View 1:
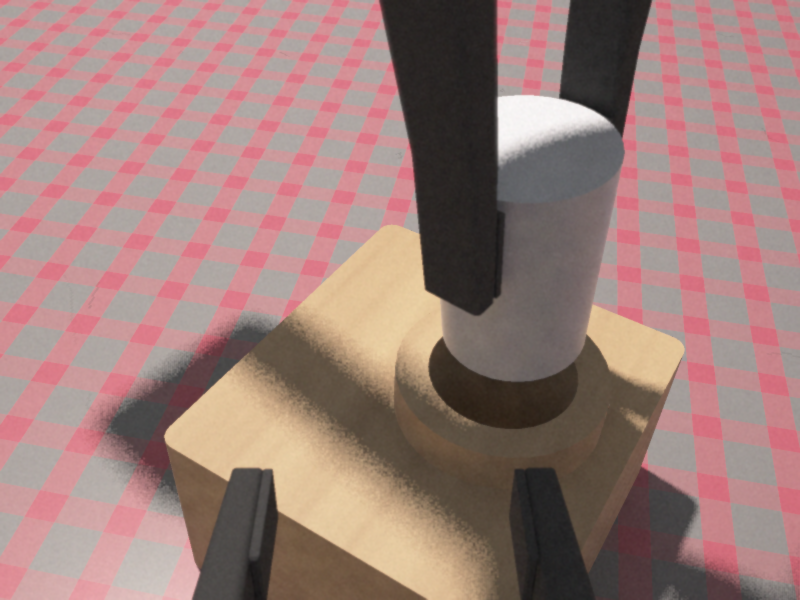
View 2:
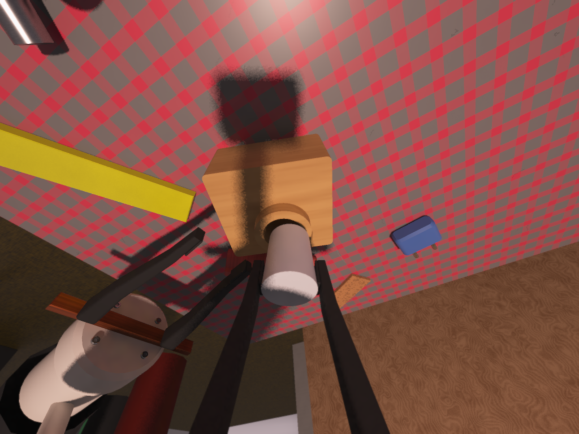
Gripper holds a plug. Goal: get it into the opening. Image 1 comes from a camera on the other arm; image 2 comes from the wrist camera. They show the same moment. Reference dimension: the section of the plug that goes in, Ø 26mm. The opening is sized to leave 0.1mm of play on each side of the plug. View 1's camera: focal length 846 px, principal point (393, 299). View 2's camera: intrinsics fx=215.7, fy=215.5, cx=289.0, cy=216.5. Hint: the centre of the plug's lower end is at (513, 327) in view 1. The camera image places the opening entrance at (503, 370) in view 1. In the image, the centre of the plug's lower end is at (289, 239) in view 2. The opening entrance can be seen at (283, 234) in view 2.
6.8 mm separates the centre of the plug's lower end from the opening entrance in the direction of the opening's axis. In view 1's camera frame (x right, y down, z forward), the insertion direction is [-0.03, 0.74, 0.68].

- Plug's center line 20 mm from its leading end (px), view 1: (519, 237)
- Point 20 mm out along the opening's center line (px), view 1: (517, 284)
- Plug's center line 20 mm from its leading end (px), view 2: (289, 263)
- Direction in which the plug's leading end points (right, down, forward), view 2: [0.00, -0.58, 0.81]
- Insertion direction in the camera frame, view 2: [-0.06, -0.62, 0.78]
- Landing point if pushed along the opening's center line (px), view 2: (288, 232)
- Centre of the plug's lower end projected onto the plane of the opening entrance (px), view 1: (508, 354)
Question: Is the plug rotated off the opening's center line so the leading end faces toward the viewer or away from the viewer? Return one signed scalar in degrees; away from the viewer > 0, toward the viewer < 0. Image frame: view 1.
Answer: 1.8
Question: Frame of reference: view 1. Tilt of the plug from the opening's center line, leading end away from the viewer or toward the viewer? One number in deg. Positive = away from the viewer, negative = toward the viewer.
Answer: 1.8
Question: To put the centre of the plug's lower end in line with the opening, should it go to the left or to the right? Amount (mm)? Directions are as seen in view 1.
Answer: 0.5 mm left
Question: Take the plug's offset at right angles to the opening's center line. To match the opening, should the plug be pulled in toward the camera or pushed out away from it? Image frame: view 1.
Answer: Pulled in
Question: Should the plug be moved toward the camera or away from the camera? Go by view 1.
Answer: toward the camera
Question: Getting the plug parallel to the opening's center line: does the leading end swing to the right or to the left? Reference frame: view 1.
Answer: Left
